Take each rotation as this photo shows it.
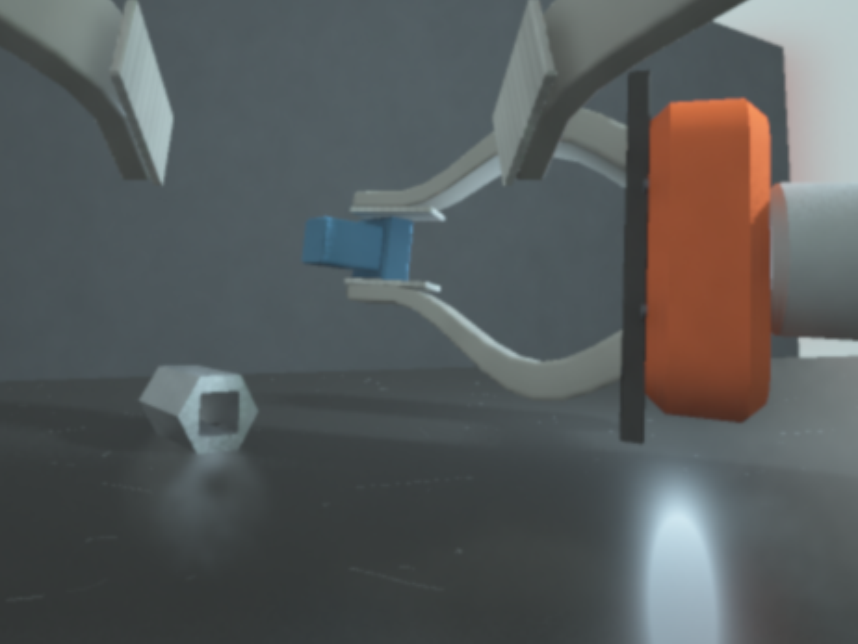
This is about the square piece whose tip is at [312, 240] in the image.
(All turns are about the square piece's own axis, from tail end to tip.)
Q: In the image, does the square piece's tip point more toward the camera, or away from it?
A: Toward
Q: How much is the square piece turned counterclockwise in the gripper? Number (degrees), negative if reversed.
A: -3
